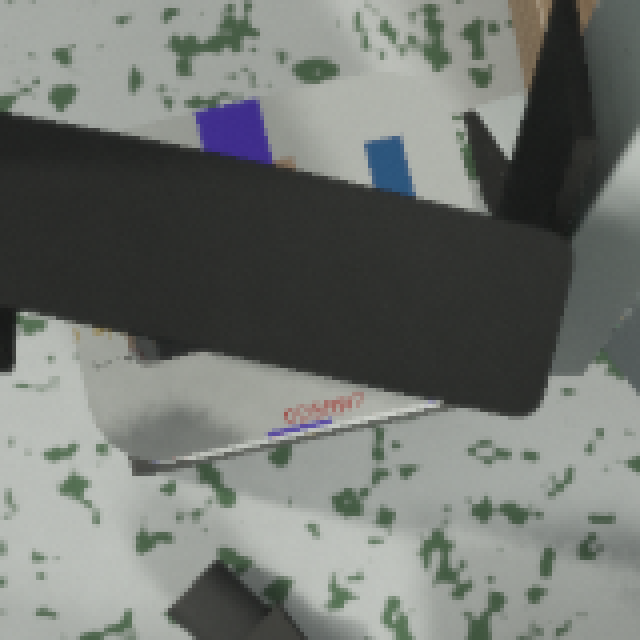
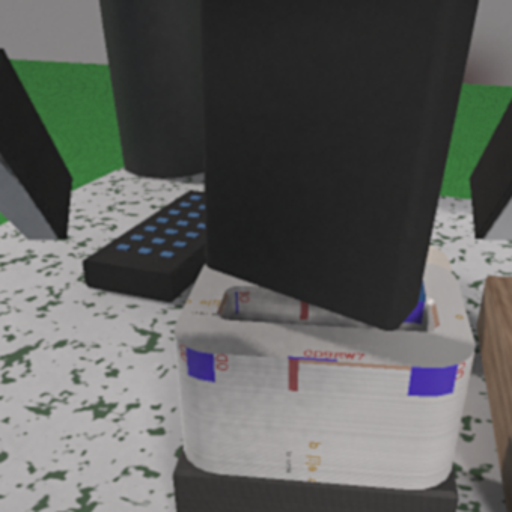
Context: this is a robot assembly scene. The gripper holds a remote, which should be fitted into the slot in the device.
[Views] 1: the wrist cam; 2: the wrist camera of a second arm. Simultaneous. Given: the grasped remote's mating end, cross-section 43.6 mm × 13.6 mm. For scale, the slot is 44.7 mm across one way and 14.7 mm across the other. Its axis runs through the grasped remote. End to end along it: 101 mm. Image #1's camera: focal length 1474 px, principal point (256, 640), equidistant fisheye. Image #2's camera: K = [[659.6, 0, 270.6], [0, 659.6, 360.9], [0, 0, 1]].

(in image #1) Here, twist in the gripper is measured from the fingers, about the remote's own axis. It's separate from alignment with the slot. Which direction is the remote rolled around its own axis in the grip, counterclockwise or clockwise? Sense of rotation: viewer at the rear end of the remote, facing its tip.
Clockwise

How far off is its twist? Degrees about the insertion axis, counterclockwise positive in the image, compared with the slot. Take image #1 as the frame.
-25.1

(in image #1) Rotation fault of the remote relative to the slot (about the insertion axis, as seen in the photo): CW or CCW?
CW

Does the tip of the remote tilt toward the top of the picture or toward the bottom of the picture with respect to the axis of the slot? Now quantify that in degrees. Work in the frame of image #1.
Up, 3.7°

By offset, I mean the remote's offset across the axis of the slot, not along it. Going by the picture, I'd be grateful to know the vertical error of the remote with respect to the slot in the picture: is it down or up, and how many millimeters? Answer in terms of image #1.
Down, 5.2 mm

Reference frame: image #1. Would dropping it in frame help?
No

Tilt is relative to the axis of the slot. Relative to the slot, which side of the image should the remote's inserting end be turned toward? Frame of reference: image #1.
Right

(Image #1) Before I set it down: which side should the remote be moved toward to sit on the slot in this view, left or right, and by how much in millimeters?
Right, 3.1 millimeters

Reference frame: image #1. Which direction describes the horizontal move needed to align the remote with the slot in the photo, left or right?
Right
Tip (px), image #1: (256, 311)
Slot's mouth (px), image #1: (280, 281)
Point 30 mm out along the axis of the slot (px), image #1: (269, 251)
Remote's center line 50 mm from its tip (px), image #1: (256, 294)
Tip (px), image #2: (308, 284)
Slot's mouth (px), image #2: (327, 307)
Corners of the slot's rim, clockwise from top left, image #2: (230, 286), (430, 297), (436, 330), (219, 317)
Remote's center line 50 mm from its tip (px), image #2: (330, 10)
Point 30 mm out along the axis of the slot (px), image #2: (335, 168)
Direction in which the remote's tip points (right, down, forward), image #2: [-0.04, 0.80, 0.60]
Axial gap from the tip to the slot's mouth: 0.74 cm
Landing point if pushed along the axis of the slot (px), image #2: (307, 316)
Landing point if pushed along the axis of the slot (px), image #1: (259, 317)

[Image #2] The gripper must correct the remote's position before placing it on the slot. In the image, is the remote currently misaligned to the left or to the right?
To the left

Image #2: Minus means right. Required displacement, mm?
-4.3 mm
